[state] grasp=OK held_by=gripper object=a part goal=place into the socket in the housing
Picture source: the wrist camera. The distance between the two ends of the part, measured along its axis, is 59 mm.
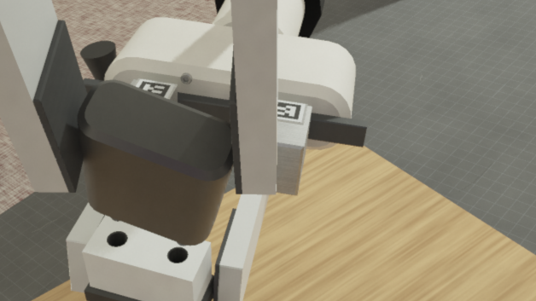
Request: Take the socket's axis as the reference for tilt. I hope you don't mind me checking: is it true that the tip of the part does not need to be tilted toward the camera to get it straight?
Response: No

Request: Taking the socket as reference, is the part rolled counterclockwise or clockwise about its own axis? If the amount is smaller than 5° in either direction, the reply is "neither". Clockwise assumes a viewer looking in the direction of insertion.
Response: neither

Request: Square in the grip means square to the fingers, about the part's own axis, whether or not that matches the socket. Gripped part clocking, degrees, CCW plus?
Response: -17°

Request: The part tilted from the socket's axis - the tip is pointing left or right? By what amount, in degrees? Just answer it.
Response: Left, 4°

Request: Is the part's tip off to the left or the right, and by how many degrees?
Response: The left, 4°

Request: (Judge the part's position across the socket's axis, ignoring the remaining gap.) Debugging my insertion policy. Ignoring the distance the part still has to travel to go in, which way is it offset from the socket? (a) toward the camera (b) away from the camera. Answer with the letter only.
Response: a

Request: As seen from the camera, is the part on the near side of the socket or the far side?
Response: near

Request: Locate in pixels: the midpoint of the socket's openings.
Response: (147, 247)

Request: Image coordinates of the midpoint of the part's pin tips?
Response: (150, 226)

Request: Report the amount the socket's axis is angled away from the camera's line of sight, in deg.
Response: 39°

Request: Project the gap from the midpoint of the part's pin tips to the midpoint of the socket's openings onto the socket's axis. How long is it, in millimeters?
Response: 14.1 mm

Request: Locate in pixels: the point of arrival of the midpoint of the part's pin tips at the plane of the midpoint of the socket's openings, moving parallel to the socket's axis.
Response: (154, 258)

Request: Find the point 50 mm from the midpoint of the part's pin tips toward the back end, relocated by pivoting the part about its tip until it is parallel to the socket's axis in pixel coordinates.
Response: (133, 81)

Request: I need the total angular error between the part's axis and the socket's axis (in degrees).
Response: 22°
